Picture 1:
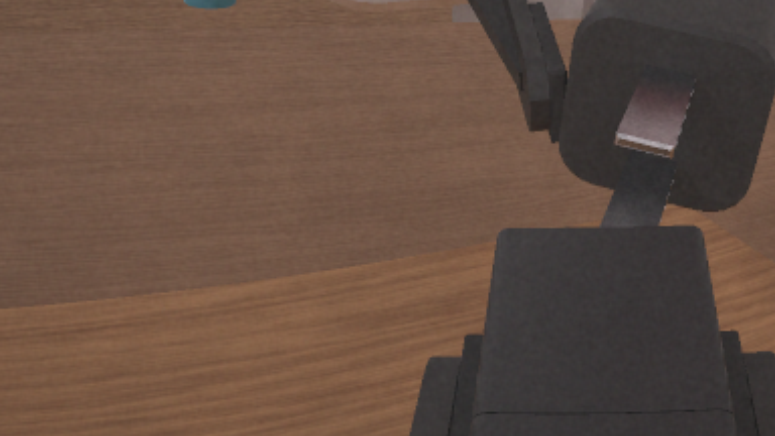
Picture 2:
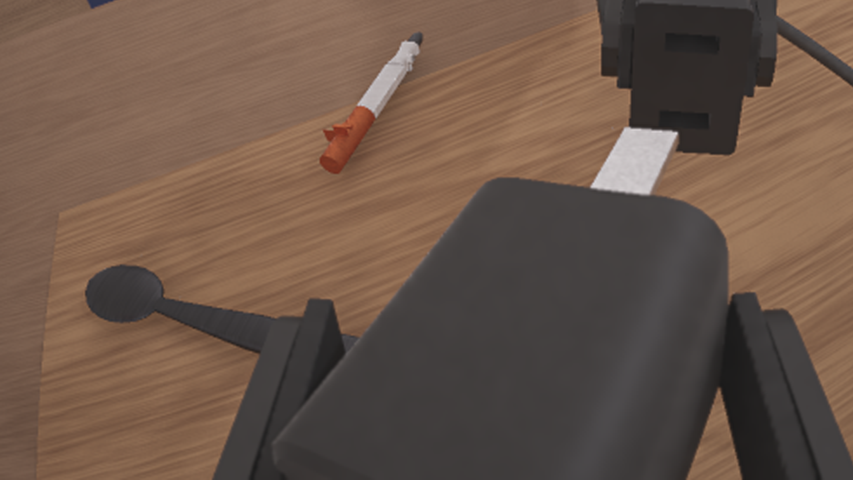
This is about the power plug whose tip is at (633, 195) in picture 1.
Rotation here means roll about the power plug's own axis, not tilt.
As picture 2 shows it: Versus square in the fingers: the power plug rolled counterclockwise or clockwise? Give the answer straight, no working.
Counterclockwise
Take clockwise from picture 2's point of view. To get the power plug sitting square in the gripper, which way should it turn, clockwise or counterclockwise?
Clockwise
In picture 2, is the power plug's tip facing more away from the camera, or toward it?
Away
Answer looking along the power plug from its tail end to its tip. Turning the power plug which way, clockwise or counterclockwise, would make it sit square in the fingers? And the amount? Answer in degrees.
10° clockwise
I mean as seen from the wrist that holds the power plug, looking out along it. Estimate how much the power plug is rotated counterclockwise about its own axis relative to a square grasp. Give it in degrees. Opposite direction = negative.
10
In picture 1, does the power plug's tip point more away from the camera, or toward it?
Toward
